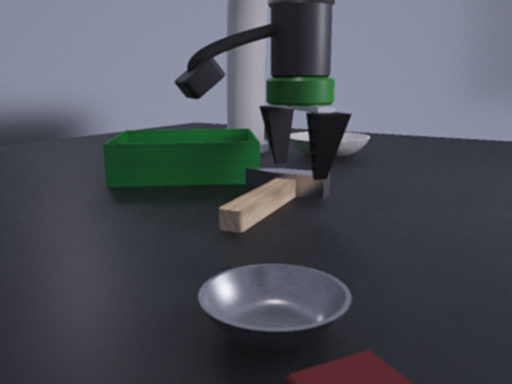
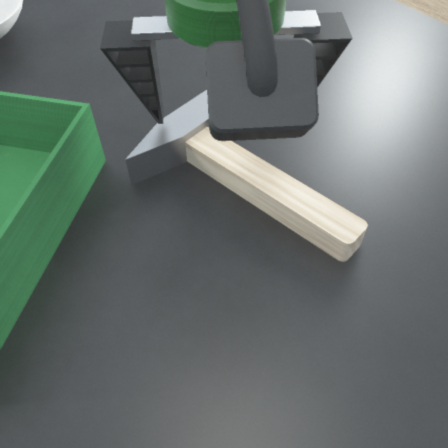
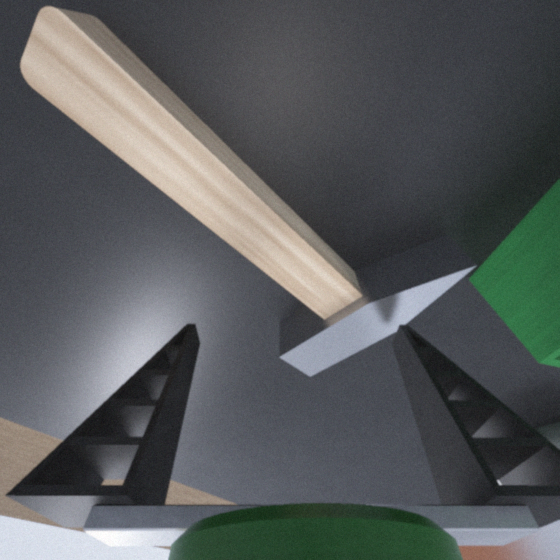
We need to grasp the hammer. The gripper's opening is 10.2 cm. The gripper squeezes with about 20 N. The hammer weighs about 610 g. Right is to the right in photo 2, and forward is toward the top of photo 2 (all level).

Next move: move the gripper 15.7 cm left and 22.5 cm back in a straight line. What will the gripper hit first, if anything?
The tray
